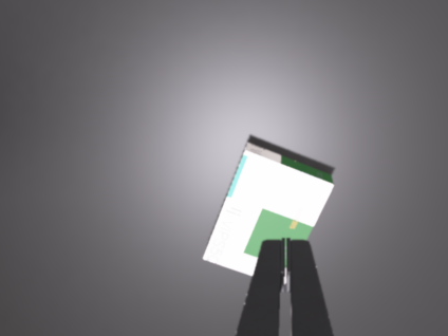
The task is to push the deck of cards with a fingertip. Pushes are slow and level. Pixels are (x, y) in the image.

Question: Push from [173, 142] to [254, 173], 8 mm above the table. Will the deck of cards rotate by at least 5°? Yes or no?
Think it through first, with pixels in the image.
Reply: In the image, it goes mostly right.
The center of mass is at [266, 217].
The push's line passes above the center of mass.
Pushing right, above the center of mass, turns it clockwise.
Answer: Yes
